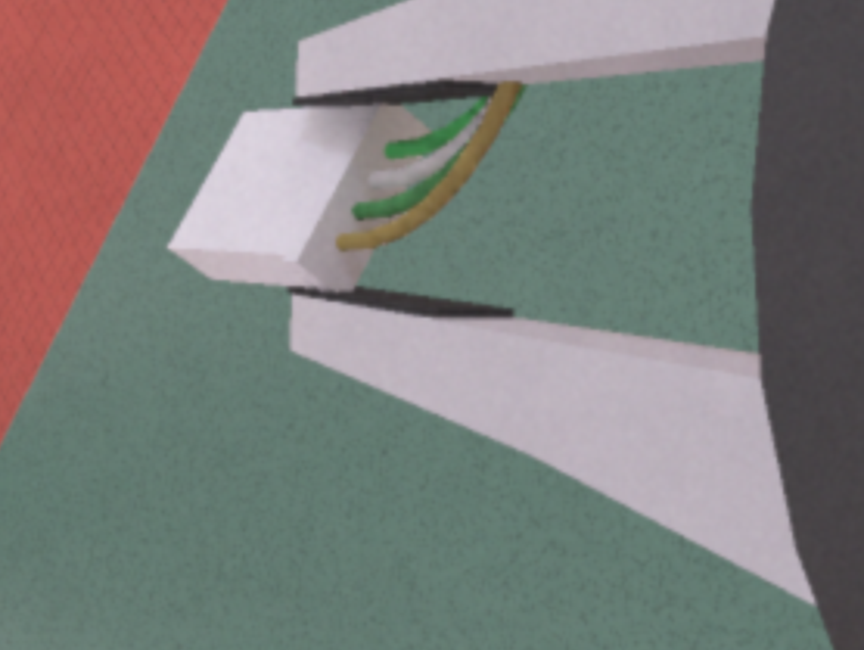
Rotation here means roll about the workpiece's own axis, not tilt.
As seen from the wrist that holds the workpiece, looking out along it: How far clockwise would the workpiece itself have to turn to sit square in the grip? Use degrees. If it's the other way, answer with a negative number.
-32
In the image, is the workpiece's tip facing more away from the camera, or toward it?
away
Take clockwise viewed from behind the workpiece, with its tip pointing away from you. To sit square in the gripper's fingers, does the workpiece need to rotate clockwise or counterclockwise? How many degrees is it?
counterclockwise, 32 deg
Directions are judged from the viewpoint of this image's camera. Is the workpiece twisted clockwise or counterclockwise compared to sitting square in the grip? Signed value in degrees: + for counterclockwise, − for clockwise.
-32
